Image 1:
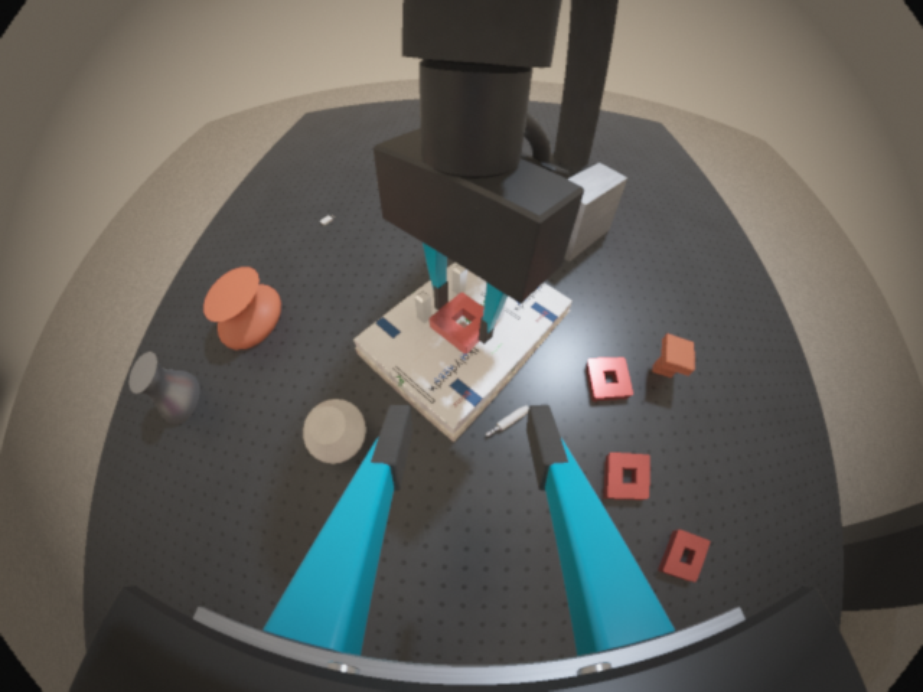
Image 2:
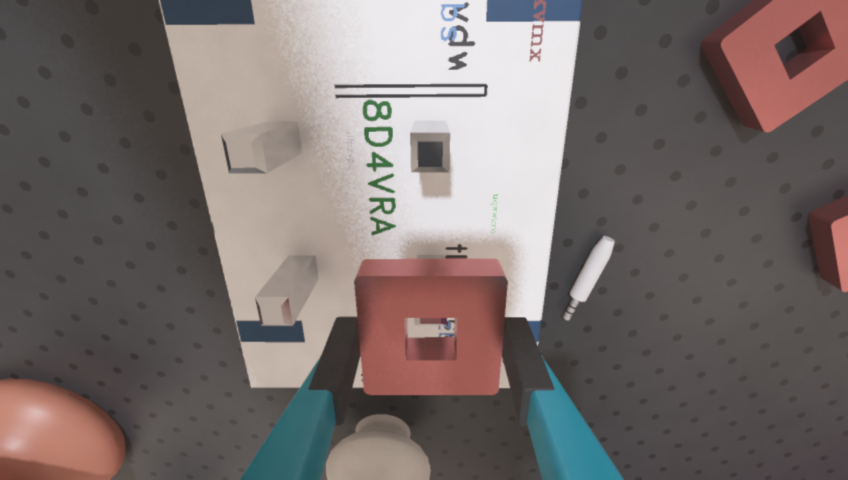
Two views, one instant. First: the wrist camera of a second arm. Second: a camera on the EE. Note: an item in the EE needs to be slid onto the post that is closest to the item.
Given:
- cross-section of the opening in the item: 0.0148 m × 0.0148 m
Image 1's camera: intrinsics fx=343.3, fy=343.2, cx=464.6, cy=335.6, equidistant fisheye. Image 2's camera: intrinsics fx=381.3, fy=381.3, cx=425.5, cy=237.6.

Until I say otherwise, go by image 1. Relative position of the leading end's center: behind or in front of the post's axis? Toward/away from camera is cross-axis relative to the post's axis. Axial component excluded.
in front
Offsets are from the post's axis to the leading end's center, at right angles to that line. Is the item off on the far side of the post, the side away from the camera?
No
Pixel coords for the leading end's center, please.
[463, 325]
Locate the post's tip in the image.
[463, 325]
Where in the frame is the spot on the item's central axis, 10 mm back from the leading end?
[463, 318]
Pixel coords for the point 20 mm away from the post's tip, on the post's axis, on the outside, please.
[464, 310]
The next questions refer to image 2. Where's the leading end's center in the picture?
[430, 317]
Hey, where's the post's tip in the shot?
[430, 315]
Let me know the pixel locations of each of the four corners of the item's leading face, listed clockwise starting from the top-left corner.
[360, 258], [501, 258], [492, 369], [369, 369]
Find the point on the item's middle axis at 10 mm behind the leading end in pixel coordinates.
[430, 337]
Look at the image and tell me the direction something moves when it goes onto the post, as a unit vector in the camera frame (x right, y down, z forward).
[0.01, -0.39, 0.92]
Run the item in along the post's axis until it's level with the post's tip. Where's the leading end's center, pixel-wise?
[430, 317]
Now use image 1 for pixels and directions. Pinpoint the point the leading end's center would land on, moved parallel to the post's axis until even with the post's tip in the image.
[463, 325]
